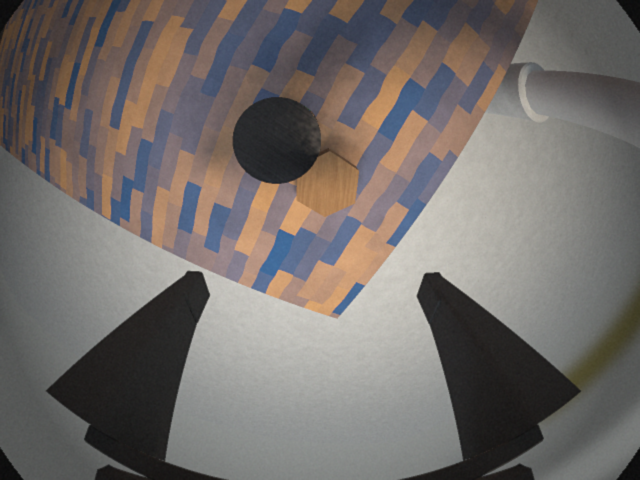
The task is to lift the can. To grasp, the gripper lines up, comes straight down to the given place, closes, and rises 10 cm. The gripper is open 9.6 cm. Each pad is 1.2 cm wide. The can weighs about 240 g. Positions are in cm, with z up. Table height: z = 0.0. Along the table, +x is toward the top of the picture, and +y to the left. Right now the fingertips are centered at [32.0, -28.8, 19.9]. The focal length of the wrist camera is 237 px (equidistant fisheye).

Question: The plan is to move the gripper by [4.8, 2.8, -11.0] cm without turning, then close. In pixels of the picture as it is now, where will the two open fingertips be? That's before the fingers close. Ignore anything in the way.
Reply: [218, 143] and [339, 139]

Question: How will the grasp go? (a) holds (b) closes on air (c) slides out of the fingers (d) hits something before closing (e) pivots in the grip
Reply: a

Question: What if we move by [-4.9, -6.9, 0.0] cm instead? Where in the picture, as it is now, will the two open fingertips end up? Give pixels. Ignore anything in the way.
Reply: [351, 349] and [486, 331]

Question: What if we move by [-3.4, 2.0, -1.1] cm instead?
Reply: [200, 314] and [365, 320]

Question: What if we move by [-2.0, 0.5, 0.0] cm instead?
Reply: [210, 312] and [401, 314]

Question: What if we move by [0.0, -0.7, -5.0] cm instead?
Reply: [247, 230] and [401, 231]

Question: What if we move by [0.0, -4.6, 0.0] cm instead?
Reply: [308, 286] and [493, 277]

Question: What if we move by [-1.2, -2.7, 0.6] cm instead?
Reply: [266, 315] and [464, 307]

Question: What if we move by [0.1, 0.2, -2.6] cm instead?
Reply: [219, 250] and [399, 252]

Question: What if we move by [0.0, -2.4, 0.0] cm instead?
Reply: [256, 285] and [461, 281]
